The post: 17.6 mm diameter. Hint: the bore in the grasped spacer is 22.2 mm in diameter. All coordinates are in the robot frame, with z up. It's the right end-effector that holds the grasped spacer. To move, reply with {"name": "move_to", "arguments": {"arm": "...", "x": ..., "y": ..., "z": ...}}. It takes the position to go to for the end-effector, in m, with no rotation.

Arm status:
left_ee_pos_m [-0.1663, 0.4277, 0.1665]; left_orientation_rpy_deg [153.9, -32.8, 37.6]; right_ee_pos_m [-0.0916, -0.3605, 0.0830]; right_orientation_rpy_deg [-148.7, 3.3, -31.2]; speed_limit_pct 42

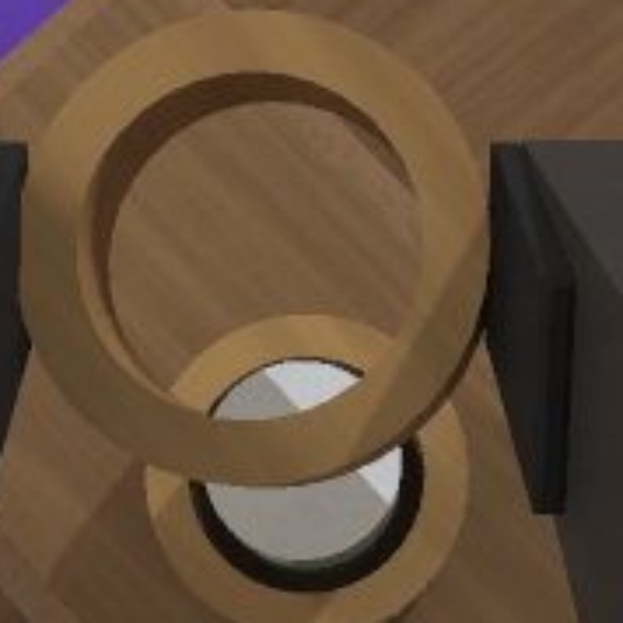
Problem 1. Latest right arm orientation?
[-148.7, 3.3, -31.2]
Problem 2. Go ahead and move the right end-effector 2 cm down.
{"name": "move_to", "arguments": {"arm": "right", "x": -0.0916, "y": -0.3605, "z": 0.0630}}
